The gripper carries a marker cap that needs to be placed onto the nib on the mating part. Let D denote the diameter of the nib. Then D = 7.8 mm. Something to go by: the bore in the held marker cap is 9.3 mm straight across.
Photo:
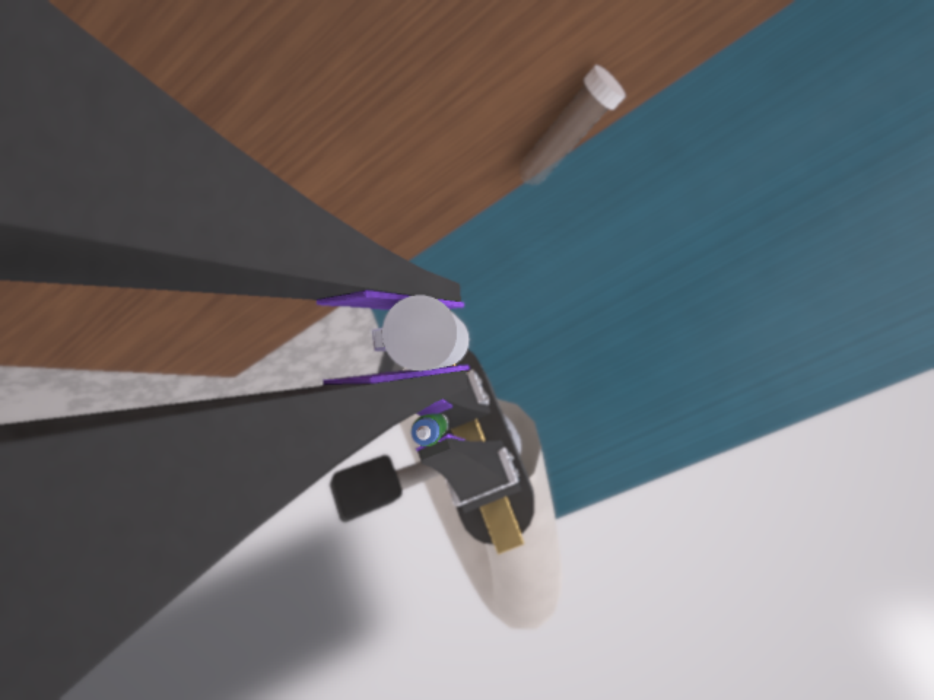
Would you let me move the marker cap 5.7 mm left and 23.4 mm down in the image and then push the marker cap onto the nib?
No. Tilt the marker cap's back end 4.8 degrees right and 6.5 degrees up in the image, pivoting on its leading end. Then make that move, and slide it straight on.
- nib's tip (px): [421, 434]
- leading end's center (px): [442, 340]
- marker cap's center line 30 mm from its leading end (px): [420, 333]
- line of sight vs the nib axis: 6.2 degrees
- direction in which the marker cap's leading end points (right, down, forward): [0.07, 0.02, 1.00]

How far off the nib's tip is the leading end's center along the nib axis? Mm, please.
Hard to tell from nearly end-on: probably 3 to 15 mm. A look from the side would settle it.
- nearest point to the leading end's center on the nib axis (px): [417, 436]
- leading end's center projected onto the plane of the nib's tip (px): [443, 346]
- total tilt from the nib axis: 8.1 degrees
